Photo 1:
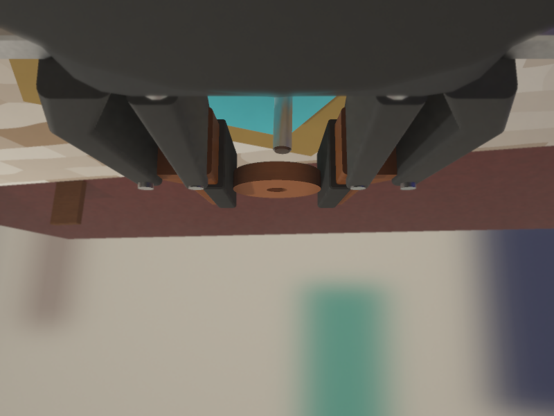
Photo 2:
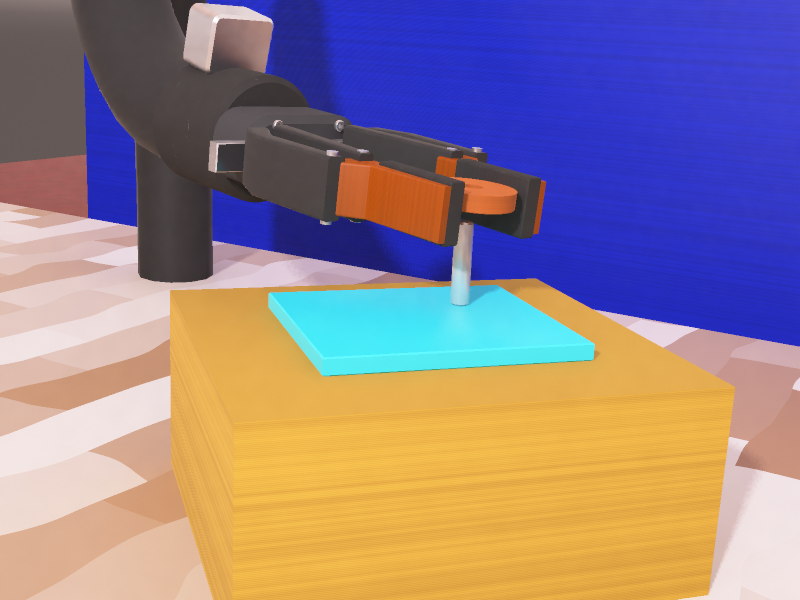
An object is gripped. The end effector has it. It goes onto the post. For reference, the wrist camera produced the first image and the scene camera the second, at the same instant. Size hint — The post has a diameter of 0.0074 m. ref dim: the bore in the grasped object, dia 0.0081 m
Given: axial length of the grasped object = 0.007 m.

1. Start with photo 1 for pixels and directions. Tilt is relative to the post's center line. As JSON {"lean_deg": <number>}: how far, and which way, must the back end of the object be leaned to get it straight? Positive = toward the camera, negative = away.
{"lean_deg": 4}

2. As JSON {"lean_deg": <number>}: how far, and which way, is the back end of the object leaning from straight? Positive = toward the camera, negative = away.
{"lean_deg": -4}

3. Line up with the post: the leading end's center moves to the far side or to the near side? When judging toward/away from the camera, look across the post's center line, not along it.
Near side

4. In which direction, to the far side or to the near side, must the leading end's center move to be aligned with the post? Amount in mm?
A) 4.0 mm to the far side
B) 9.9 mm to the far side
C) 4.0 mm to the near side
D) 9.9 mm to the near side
C
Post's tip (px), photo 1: [282, 151]
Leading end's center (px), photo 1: [276, 172]
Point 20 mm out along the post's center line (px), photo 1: [280, 201]
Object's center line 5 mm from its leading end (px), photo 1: [276, 185]
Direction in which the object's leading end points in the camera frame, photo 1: [0.00, -0.99, 0.16]
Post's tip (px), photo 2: [464, 221]
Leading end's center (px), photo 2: [469, 204]
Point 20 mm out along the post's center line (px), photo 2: [467, 169]
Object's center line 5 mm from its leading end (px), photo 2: [471, 191]
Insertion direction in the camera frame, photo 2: [-0.05, 0.97, 0.25]
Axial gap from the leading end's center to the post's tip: 7.4 mm
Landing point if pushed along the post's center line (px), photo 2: [468, 223]
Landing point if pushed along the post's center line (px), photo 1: [277, 154]
